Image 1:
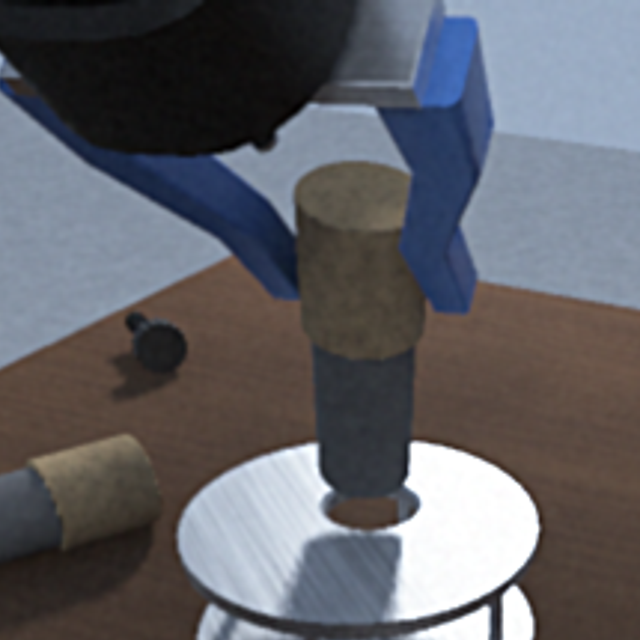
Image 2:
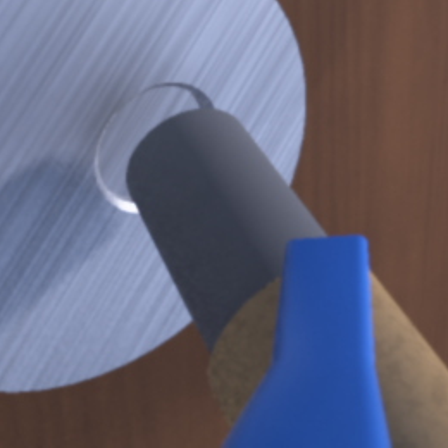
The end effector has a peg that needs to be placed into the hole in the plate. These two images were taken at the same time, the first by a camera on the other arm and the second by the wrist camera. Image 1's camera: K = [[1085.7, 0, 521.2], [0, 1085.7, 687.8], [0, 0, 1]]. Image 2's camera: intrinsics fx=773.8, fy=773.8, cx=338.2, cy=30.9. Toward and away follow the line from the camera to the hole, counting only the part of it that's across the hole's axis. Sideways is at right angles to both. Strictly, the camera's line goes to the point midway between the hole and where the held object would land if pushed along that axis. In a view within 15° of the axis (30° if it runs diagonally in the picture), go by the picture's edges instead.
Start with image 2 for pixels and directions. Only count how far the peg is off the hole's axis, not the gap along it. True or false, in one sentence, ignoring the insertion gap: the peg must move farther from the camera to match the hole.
True, it must move farther from the camera.
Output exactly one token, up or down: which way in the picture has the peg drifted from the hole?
up
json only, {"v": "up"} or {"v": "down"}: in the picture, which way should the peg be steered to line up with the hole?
{"v": "down"}
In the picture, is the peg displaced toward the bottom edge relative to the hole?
No
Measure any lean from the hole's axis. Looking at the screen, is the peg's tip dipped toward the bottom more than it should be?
No
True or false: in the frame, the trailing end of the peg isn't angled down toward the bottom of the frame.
False
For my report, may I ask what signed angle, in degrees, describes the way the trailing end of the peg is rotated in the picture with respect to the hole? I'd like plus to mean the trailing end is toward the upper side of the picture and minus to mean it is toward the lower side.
-14.0°
